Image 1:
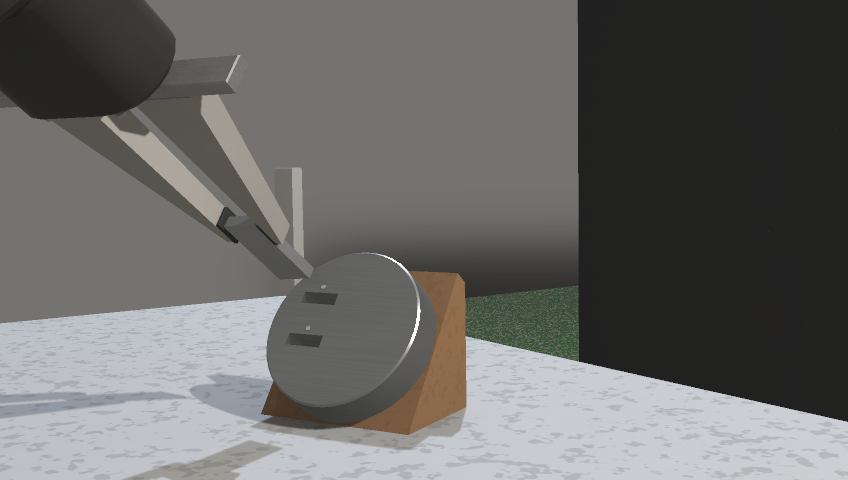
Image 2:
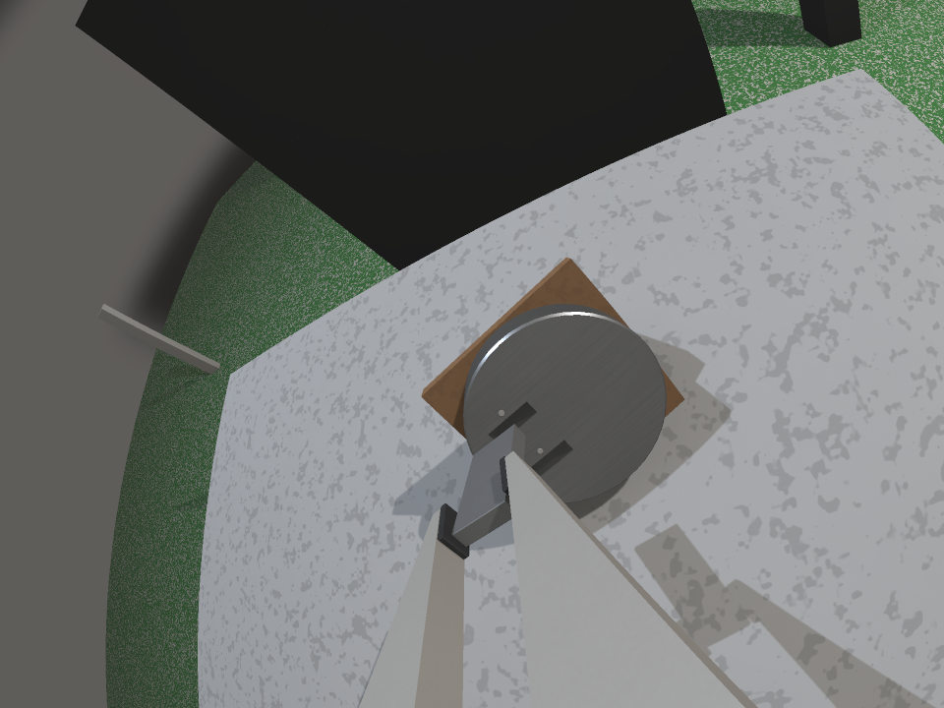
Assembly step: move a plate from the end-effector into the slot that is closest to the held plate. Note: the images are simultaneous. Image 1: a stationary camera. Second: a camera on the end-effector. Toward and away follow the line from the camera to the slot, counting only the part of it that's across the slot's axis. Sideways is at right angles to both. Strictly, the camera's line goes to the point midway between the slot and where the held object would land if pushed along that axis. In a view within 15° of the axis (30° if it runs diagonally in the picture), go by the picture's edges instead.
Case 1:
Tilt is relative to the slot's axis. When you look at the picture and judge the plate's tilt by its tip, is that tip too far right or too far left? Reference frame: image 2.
The tip is too far right.
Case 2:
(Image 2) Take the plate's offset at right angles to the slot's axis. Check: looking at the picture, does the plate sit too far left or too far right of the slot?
Too far left
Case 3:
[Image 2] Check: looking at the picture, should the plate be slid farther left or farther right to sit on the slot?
Farther right
